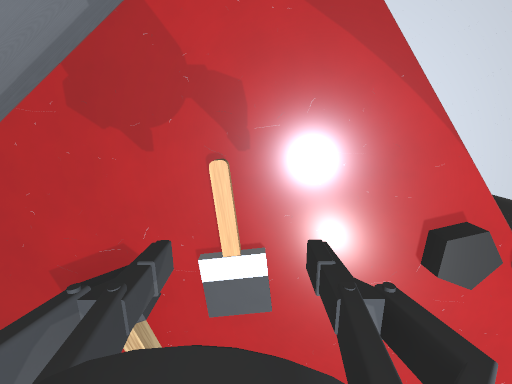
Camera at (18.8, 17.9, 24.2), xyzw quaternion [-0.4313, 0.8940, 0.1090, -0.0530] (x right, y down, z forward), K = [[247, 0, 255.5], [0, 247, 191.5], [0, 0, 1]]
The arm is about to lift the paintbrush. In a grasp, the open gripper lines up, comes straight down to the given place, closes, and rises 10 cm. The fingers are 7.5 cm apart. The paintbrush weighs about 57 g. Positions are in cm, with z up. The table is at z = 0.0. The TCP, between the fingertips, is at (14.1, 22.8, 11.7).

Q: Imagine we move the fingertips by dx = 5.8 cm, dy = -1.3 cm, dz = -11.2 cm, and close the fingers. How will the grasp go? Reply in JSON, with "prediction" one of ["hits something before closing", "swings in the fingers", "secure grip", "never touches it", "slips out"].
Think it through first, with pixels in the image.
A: Open fingertips: (178, 146) and (257, 145)
Their height above the table: 0.5 cm
Way in: clear.
Between the pads: nothing. They close 0.4 cm to the side of it.
Answer: {"prediction": "never touches it"}
